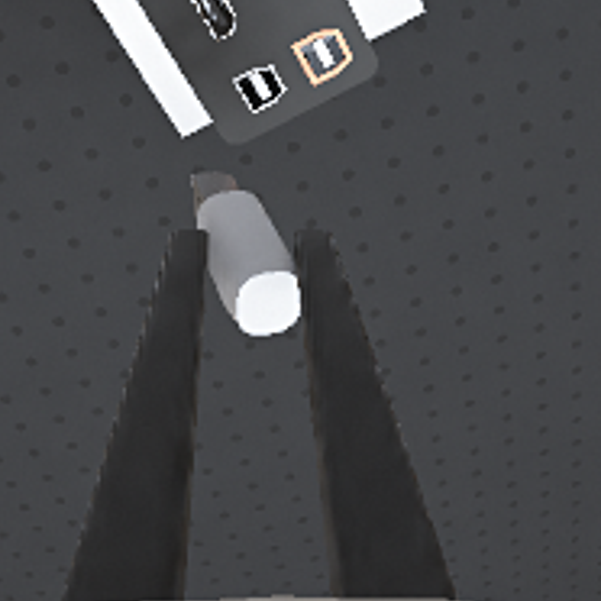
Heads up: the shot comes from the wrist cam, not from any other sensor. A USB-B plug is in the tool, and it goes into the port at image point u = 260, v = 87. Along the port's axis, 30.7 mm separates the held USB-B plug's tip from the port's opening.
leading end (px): [212, 190]
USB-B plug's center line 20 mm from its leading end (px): [240, 247]
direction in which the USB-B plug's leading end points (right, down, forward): [-0.26, -0.36, 0.90]
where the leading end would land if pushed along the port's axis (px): [198, 111]
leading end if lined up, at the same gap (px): [283, 164]
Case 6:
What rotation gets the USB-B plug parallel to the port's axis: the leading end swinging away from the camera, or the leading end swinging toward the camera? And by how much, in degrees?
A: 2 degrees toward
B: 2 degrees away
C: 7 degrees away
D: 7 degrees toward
A
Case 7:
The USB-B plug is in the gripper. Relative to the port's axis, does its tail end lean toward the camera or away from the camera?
toward
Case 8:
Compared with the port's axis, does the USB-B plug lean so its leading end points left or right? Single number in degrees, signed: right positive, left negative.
-9
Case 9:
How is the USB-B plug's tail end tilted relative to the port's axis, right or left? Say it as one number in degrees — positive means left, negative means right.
-9
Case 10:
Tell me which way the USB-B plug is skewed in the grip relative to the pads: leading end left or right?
left
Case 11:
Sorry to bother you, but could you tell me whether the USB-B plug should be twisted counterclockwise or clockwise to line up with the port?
Counterclockwise
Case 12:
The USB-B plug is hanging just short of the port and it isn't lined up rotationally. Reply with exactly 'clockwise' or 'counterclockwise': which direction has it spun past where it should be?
clockwise
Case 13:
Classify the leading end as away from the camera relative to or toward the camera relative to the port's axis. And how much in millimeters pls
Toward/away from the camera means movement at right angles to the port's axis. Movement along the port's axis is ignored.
2.1 mm away
